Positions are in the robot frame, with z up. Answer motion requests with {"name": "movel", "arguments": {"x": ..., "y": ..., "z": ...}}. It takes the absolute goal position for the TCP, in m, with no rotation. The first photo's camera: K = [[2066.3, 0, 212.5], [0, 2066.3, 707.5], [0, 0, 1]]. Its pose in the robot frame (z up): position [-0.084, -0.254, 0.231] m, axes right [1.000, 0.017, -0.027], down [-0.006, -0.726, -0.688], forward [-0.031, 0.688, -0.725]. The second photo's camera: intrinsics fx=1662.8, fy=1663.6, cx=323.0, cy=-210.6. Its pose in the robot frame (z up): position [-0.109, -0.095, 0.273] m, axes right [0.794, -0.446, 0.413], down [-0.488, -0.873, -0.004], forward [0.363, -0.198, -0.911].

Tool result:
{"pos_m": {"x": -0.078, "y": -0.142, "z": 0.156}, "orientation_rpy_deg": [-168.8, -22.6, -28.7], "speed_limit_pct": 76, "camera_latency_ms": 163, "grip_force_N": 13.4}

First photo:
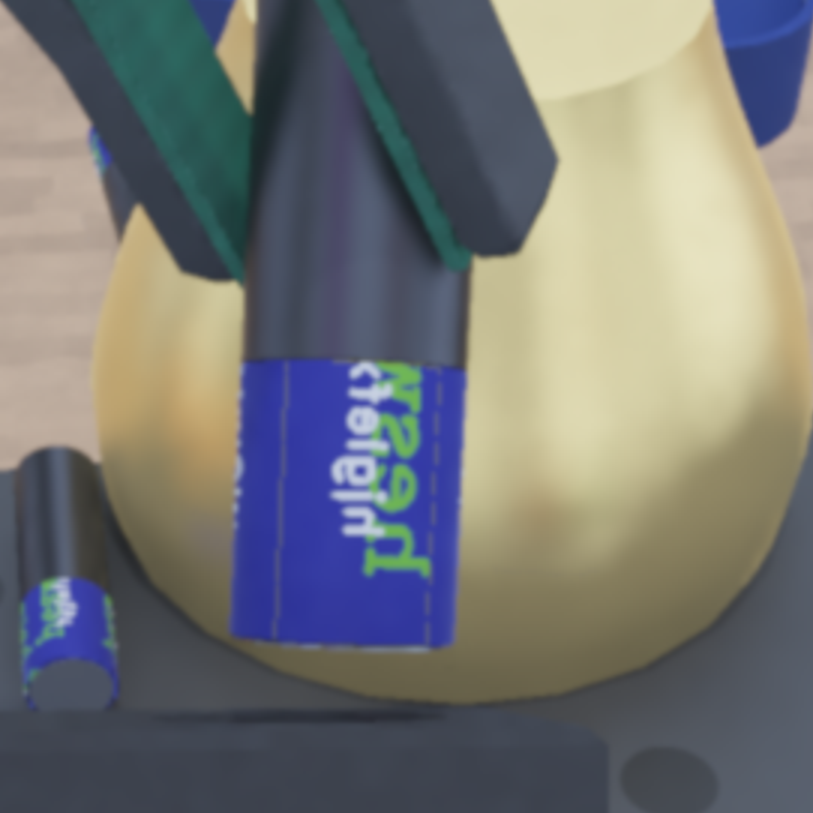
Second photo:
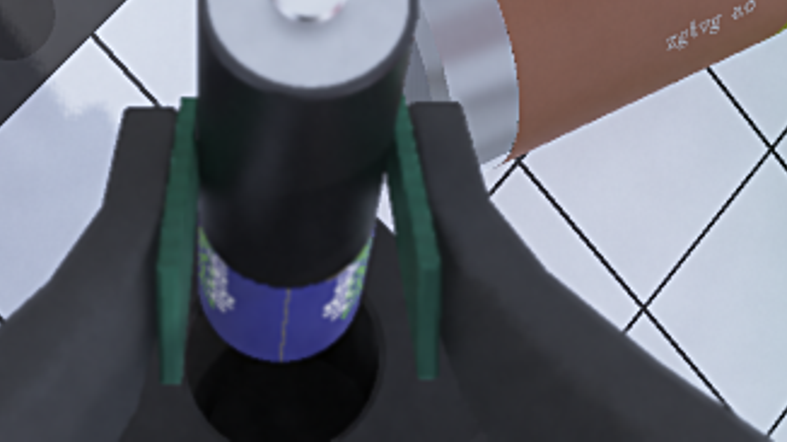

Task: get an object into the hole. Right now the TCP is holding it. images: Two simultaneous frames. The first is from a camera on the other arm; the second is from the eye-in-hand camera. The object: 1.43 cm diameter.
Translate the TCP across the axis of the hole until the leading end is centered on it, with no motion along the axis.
{"name": "movel", "arguments": {"x": -0.081, "y": -0.145, "z": 0.159}}
